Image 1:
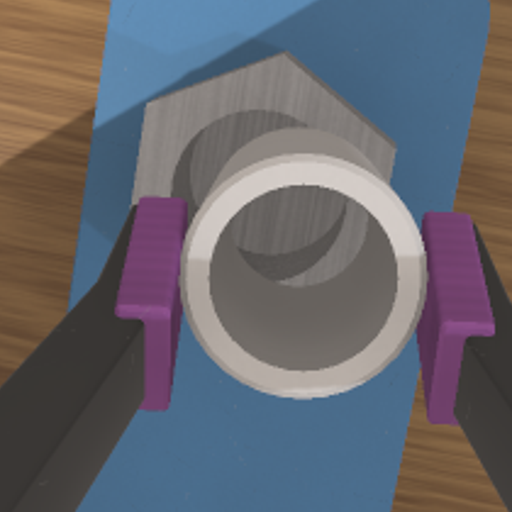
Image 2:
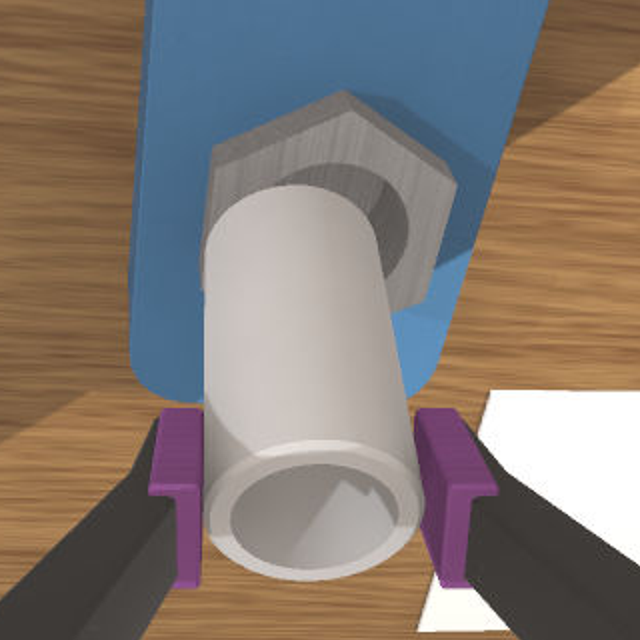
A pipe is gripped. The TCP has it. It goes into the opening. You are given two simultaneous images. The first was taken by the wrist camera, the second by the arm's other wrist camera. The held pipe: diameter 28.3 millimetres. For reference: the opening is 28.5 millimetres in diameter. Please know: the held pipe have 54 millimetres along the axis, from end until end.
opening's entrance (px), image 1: [258, 197]

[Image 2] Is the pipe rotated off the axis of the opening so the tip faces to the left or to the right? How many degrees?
right, 5 degrees

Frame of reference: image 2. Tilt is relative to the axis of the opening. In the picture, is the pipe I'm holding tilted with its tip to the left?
No
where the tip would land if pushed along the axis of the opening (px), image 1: [302, 209]

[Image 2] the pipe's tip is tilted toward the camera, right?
yes
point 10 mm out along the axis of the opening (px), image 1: [252, 209]
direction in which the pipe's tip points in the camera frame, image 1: [-0.01, -0.13, 0.99]
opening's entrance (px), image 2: [326, 238]
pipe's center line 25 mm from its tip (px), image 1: [300, 241]

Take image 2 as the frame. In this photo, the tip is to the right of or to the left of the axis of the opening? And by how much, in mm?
left, 6 mm
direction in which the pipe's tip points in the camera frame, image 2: [-0.01, -0.71, 0.71]
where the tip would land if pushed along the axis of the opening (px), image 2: [285, 233]
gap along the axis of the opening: 8 mm
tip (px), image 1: [298, 218]
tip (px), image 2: [290, 258]

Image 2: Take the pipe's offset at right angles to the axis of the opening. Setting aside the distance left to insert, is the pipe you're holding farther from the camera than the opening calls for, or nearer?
Nearer
